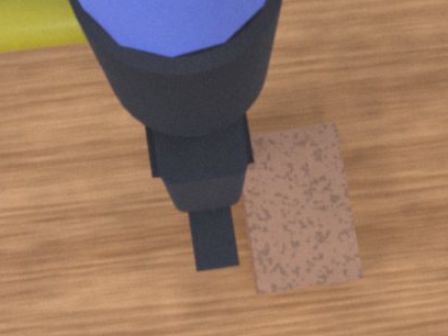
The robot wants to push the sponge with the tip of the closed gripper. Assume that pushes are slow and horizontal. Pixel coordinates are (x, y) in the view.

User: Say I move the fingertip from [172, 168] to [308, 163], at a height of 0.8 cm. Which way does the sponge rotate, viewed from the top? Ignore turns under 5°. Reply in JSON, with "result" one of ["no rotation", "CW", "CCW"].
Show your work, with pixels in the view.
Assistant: In the view, it goes mostly right.
The center of mass is at [295, 210].
The push's line passes above the center of mass.
Pushing right, above the center of mass, turns it clockwise.
Answer: {"result": "CW"}
